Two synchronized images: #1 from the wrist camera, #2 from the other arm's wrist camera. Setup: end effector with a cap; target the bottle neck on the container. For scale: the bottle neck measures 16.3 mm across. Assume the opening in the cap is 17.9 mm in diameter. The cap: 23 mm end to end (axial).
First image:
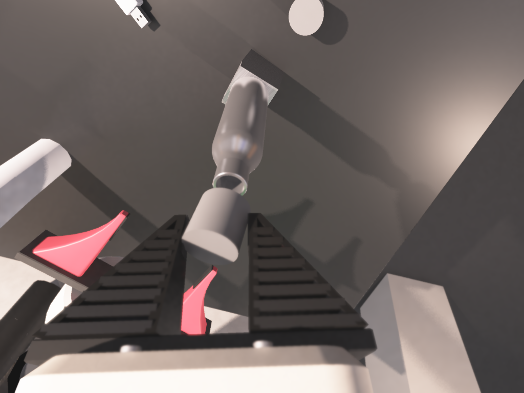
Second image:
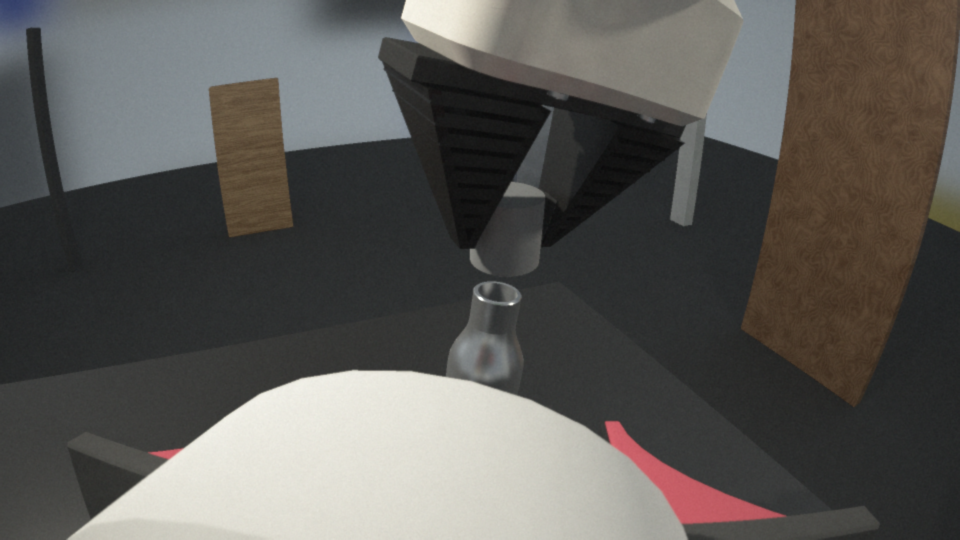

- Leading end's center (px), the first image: x=226, y=206
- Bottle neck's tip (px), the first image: x=229, y=186
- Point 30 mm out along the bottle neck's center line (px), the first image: x=219, y=237
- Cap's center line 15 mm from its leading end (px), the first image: x=215, y=232
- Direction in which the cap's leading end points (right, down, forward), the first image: [0.19, -0.69, 0.70]
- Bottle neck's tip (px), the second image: x=497, y=292
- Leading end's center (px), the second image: x=504, y=259
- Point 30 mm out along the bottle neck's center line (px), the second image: x=511, y=207
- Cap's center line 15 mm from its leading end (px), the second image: x=507, y=217
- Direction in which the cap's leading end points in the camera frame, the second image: [-0.03, 0.87, 0.50]
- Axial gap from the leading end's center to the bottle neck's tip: 12.4 mm
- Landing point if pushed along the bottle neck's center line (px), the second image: x=498, y=293
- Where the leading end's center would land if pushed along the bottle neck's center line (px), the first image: x=229, y=187
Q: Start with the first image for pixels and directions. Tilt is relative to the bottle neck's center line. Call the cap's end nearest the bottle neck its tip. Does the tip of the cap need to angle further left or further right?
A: Further left
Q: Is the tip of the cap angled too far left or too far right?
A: Too far right
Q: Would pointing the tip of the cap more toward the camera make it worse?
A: Yes
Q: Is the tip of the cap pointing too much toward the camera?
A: Yes
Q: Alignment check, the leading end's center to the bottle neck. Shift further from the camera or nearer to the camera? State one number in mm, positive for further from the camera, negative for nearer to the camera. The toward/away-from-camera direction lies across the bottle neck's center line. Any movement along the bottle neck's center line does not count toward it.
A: -0.6
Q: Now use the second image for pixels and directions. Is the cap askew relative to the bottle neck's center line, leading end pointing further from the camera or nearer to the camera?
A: Further
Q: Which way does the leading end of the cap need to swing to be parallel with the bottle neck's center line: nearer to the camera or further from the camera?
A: Nearer
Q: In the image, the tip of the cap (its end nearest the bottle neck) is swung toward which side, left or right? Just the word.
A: right
